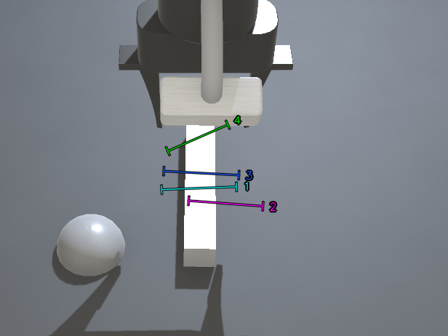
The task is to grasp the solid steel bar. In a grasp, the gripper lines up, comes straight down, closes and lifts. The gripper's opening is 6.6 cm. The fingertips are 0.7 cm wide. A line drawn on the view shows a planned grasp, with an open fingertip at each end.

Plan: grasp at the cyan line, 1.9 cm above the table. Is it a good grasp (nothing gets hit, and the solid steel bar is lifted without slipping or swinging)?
Yes
